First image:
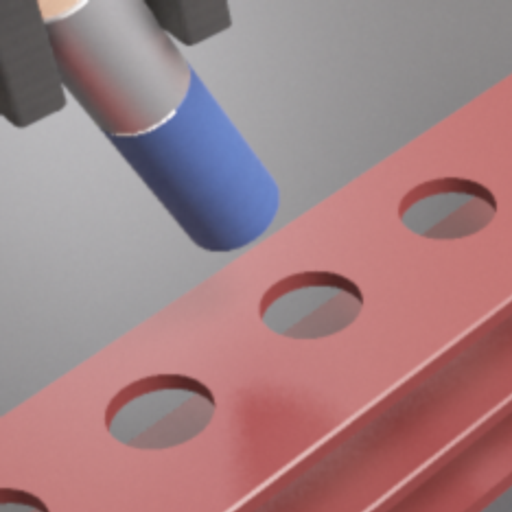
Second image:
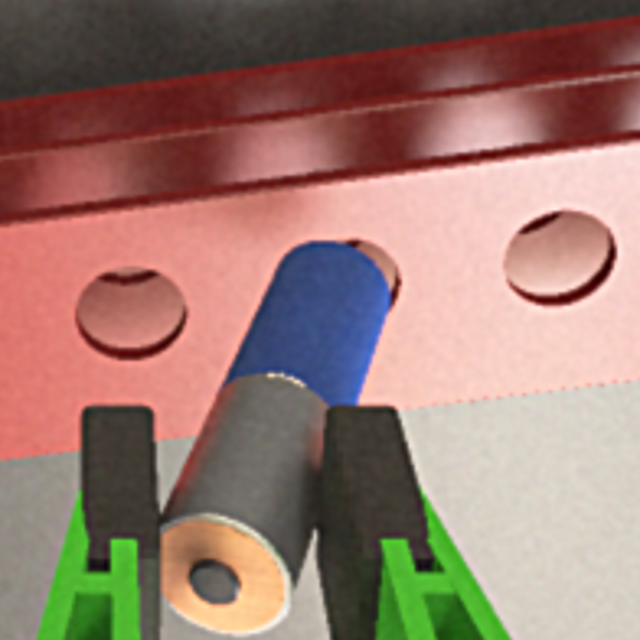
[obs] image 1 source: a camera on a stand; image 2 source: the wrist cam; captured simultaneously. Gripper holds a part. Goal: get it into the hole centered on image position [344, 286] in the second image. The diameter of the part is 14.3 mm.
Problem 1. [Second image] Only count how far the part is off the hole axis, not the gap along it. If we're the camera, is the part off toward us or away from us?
toward us
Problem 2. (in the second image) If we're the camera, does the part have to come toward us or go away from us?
away from us
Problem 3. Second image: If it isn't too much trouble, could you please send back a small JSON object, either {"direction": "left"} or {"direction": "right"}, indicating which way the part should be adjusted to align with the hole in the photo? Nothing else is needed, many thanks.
{"direction": "right"}
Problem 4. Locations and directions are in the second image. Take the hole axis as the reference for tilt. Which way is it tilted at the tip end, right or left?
right
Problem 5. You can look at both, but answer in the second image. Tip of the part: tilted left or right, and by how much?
Right by 21°
